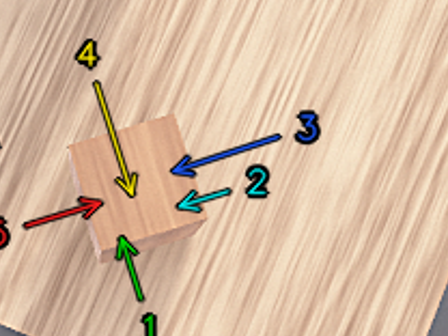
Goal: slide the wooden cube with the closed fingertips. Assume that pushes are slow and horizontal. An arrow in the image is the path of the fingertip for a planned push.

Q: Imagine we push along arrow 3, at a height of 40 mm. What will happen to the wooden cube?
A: It slides along with almost no turn.
